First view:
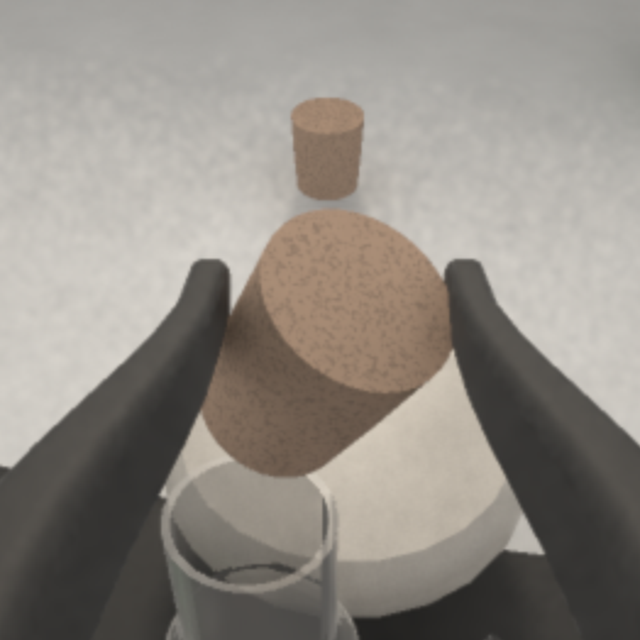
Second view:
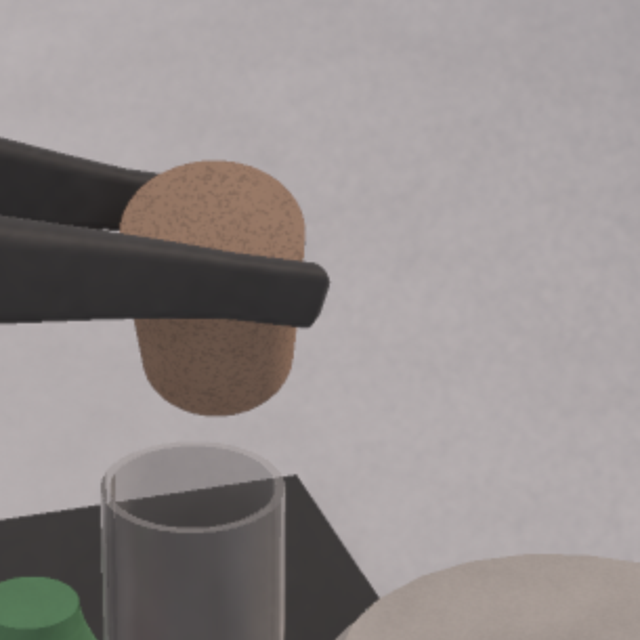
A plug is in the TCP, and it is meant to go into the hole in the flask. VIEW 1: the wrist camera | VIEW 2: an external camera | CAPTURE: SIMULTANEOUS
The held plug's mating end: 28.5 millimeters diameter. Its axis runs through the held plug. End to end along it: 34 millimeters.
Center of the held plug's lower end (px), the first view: (274, 405)
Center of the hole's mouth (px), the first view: (249, 519)
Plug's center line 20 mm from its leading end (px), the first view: (321, 345)
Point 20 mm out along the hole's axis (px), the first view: (242, 447)
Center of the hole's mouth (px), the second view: (192, 485)
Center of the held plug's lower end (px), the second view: (217, 354)
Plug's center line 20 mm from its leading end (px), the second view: (214, 284)
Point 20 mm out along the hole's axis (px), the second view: (191, 385)
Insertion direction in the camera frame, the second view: [0.02, 0.90, 0.44]
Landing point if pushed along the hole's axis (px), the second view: (217, 496)
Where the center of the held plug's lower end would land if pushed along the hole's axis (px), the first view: (279, 510)
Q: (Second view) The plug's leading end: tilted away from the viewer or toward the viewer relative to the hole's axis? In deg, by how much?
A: 27 deg away
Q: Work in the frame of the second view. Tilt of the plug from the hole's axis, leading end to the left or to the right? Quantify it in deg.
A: 1 deg right
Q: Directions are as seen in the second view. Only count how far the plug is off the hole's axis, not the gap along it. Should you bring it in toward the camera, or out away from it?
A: Out away from it
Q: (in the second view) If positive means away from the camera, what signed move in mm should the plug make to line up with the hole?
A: +3.8 mm
